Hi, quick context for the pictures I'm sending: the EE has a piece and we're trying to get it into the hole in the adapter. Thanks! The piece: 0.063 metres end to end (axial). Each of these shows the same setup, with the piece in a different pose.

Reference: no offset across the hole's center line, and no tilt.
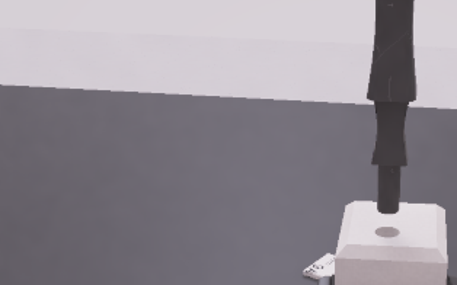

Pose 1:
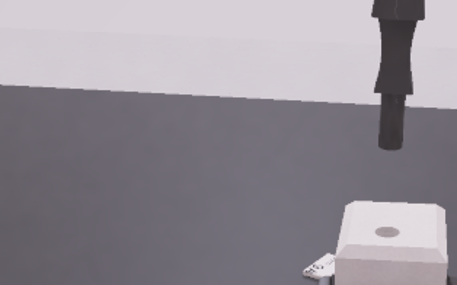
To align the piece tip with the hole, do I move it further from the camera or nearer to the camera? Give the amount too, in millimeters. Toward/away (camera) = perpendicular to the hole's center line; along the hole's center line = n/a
further, 6.0 mm

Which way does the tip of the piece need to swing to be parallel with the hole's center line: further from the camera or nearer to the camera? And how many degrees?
further, 1 degree

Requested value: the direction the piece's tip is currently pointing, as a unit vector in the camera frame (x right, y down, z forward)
[-0.04, 0.90, 0.44]

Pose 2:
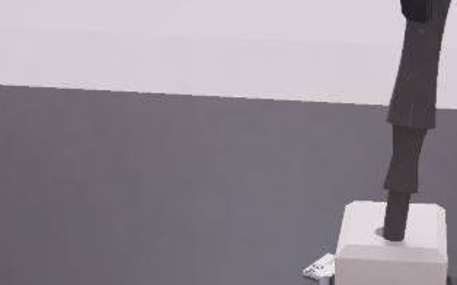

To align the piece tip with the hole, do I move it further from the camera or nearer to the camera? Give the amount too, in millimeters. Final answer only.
further, 3.3 mm

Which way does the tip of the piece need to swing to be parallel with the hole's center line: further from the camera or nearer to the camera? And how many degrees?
further, 5 degrees

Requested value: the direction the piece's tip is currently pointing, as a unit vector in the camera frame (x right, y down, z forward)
[-0.11, 0.91, 0.39]

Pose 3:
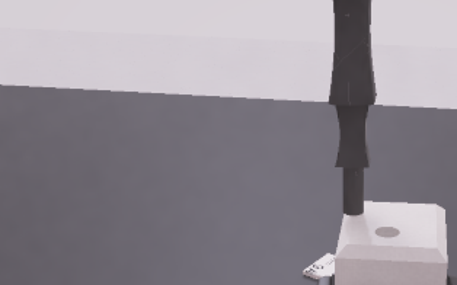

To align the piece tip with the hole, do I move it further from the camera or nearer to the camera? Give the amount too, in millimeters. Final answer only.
nearer, 8.6 mm

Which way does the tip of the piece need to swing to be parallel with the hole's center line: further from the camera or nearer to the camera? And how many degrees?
further, 5 degrees

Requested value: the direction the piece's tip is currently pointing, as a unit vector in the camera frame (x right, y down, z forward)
[0.01, 0.92, 0.38]

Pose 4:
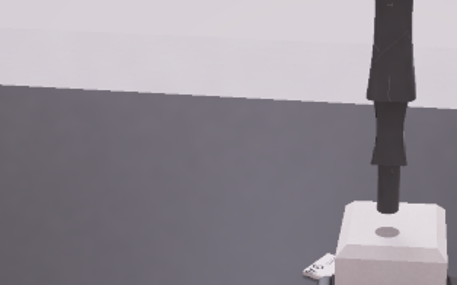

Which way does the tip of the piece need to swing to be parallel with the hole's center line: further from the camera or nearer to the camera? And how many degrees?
0 degrees

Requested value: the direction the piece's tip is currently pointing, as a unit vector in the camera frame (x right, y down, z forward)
[0.00, 0.89, 0.46]

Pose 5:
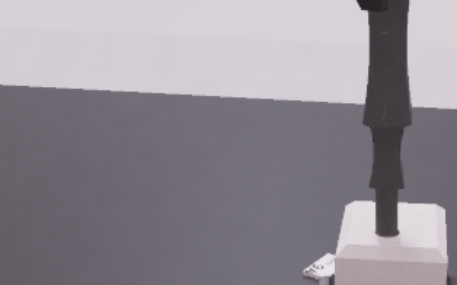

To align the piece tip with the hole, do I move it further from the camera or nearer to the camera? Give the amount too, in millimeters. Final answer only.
further, 0.2 mm

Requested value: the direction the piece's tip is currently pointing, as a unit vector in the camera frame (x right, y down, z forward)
[0.02, 0.89, 0.46]

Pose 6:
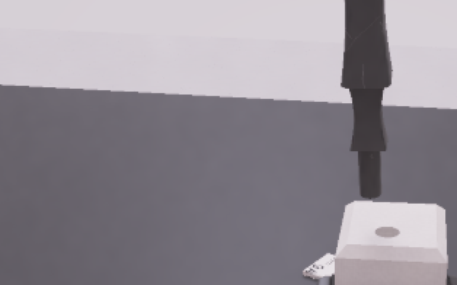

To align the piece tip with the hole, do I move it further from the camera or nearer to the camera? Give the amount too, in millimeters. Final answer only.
nearer, 1.6 mm

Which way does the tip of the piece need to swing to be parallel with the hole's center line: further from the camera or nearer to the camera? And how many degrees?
nearer, 4 degrees

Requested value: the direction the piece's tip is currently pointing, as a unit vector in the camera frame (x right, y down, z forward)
[0.04, 0.86, 0.51]

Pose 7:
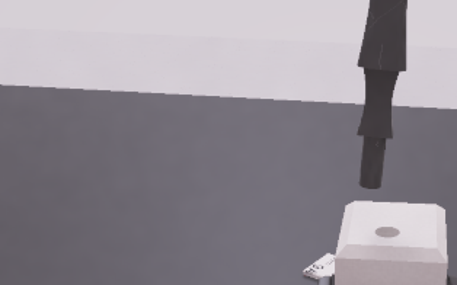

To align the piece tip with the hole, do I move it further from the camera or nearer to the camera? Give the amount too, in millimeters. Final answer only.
nearer, 1.7 mm

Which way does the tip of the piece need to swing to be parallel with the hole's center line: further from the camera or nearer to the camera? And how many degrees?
further, 4 degrees

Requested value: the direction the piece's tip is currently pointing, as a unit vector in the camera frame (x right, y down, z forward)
[-0.08, 0.92, 0.39]
